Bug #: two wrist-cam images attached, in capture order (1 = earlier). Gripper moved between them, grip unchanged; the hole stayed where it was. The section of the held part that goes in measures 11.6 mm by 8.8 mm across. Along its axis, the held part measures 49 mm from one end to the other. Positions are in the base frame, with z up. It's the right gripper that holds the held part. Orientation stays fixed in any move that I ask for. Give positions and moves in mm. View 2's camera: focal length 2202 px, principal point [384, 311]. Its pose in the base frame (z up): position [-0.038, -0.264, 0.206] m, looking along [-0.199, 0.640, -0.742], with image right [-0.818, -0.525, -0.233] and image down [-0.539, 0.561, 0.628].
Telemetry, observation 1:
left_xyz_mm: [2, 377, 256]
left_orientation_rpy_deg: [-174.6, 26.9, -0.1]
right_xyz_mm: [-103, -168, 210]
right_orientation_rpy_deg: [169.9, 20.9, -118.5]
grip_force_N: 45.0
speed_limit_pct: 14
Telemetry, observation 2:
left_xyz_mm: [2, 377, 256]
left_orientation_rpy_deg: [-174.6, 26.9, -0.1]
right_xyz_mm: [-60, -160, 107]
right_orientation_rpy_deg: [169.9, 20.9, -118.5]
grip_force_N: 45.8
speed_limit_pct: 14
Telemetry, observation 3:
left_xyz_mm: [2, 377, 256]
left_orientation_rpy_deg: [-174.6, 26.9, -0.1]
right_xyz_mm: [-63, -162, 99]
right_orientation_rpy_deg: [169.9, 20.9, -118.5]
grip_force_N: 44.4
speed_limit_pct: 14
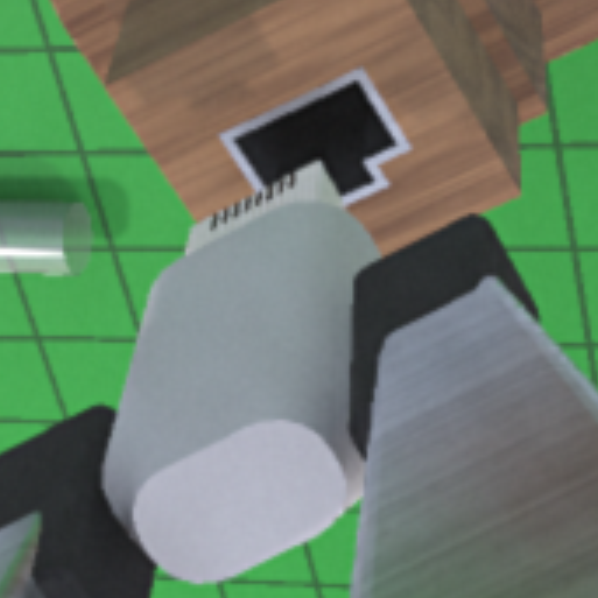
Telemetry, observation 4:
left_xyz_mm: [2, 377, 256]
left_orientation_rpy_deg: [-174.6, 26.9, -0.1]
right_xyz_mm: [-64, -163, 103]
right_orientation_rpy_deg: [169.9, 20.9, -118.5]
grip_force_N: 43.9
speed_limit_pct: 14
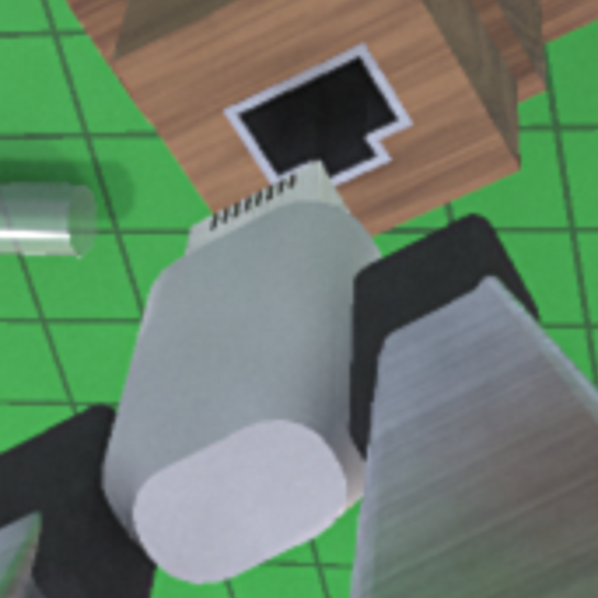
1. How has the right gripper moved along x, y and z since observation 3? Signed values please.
[-1, -1, 4]

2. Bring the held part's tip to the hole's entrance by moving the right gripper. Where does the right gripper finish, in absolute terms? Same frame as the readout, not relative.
[-63, -163, 89]

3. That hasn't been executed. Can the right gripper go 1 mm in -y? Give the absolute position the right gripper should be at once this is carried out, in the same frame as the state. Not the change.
[-64, -164, 103]
